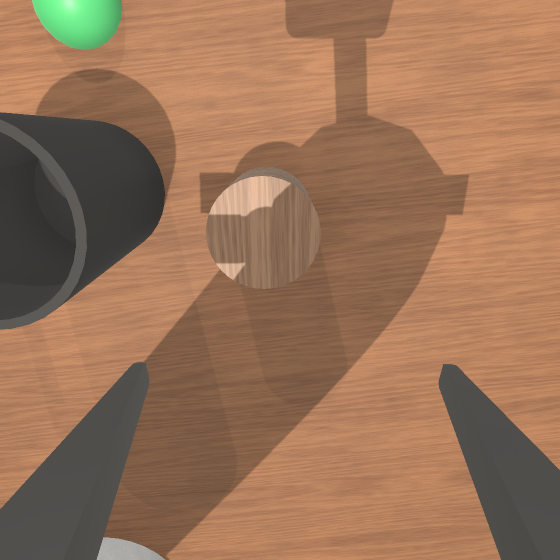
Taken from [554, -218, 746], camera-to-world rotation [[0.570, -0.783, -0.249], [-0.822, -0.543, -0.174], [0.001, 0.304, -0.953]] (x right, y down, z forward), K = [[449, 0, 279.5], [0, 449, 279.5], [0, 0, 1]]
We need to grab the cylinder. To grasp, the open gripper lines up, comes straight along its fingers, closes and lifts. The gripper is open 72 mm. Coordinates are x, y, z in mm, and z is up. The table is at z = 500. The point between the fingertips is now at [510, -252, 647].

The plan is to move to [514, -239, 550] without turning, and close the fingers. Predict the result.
It's held firmly, and lifts cleanly.
